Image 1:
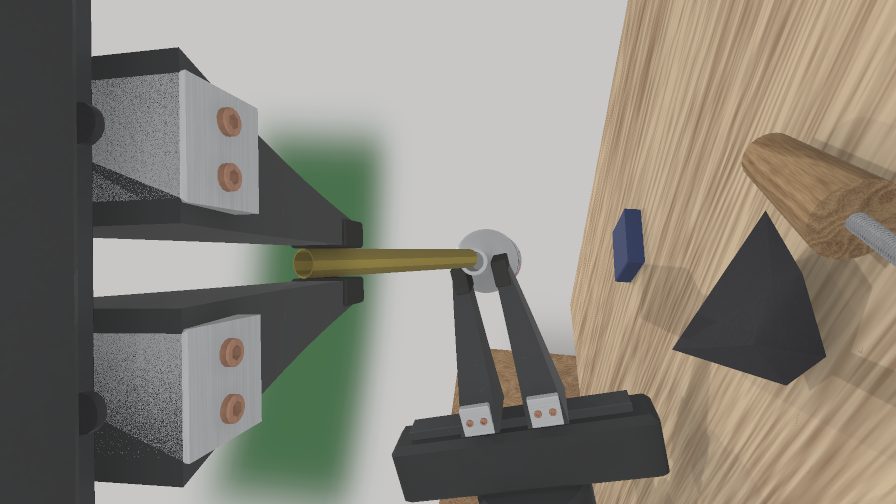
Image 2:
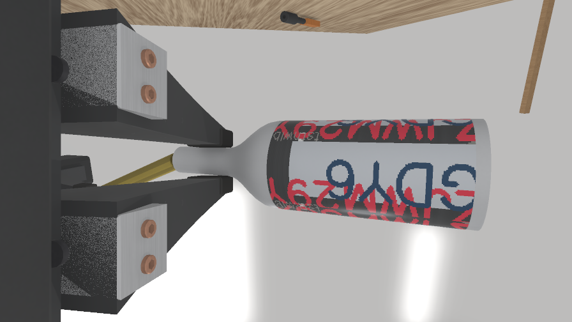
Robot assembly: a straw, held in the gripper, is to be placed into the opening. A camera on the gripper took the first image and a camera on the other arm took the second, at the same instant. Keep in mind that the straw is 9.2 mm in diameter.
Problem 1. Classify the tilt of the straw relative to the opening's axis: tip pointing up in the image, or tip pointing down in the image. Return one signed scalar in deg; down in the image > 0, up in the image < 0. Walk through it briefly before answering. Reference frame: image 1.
Tip at (469, 258)
50 mm back along its center line: (411, 260)
If it were straight, that would be at (451, 258)
The difference has a component of 2.0 px down in the image
At about 2.49 px/mm, that's 2.0 / 2.49 = 0.8 mm
Its tail end leans asin(0.8 / 50) = 1° that way, so its tip points up in the image
Final answer: -1
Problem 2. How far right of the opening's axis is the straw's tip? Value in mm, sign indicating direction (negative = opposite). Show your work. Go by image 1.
Tip at (469, 258), opening at (473, 261)
Gap along the axis ≈ 5.5 mm
Pushed straight in, it lands at (470, 258)
Its miss has a component of 2.7 px left
Scale that way ≈ 1.94 px/mm
Offset = 2.7 / 1.94 = 1.4 mm
Final answer: -1.4
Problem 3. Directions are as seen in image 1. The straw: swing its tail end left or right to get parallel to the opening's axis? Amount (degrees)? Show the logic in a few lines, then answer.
Tip at (469, 258)
50 mm back along its center line: (411, 260)
If it were straight, that would be at (451, 258)
The difference has a component of 42.4 px left
At about 2.44 px/mm, that's 42.4 / 2.44 = 17.4 mm
Its tail end leans asin(17.4 / 50) = 20° that way, so its tip points right
Final answer: Right, 20°
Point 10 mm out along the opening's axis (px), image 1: (470, 261)
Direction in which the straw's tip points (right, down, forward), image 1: [0.50, 0.00, 0.87]
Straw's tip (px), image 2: (176, 161)
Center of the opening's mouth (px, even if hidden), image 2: (181, 159)
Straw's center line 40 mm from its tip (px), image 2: (130, 180)
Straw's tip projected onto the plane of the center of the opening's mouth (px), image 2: (183, 161)
